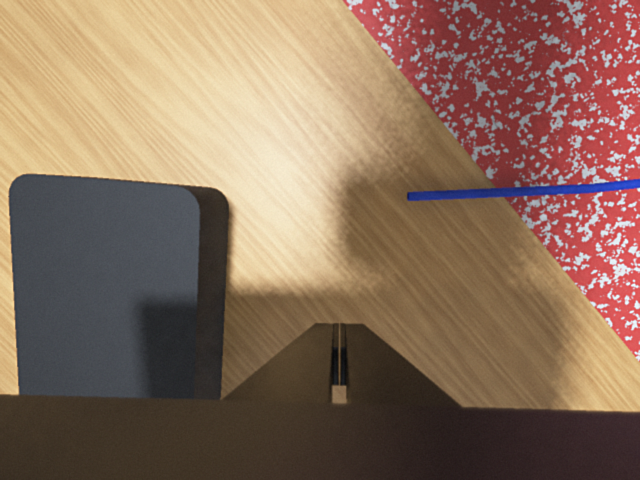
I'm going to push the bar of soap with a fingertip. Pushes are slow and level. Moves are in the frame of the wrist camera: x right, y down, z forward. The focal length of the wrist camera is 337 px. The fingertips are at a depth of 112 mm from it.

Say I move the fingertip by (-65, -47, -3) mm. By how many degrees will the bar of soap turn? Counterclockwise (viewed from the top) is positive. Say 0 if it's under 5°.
32
